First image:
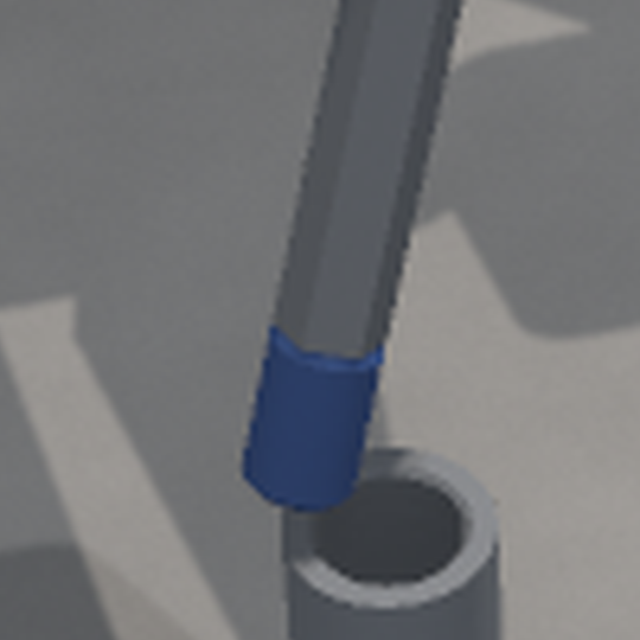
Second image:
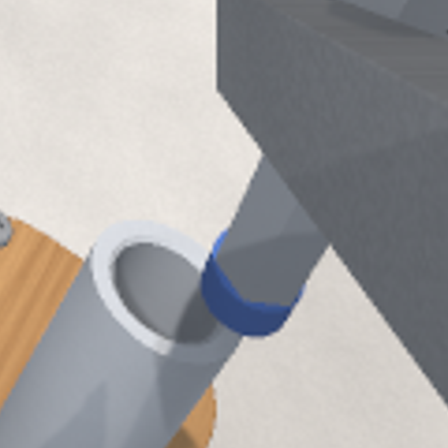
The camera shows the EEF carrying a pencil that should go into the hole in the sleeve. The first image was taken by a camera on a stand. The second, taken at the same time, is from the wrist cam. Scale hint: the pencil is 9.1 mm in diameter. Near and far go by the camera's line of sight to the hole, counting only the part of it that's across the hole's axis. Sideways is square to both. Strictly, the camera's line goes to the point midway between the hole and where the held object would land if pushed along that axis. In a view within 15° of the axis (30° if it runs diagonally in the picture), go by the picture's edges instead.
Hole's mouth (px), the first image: (389, 525)
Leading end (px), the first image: (295, 487)
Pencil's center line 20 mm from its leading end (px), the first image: (344, 263)
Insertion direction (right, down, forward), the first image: [0.06, 0.79, 0.60]
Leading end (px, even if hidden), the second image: (242, 296)
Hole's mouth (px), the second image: (167, 288)
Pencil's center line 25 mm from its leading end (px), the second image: (274, 237)
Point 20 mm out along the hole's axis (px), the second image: (222, 201)
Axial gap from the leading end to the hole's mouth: 3 mm
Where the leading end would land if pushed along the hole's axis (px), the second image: (232, 311)
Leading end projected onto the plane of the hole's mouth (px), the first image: (298, 518)

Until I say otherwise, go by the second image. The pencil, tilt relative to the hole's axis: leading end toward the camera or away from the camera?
Away
